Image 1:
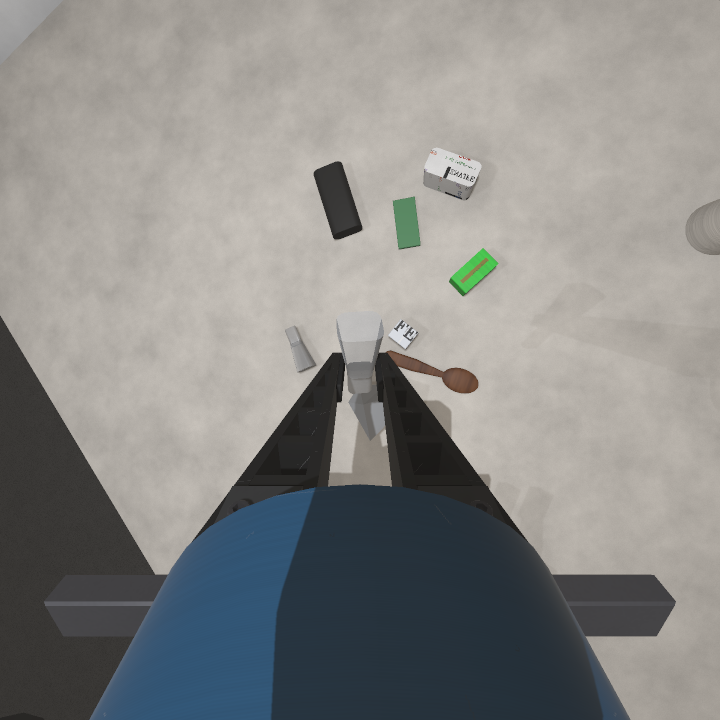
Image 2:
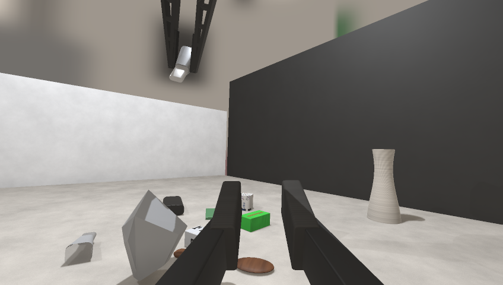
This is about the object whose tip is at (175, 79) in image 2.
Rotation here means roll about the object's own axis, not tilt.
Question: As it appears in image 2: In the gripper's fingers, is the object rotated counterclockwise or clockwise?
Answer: Clockwise

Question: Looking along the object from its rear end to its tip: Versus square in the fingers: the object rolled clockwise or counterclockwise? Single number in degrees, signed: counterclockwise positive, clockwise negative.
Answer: +5.2

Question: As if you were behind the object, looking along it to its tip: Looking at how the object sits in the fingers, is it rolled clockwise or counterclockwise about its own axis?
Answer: Counterclockwise
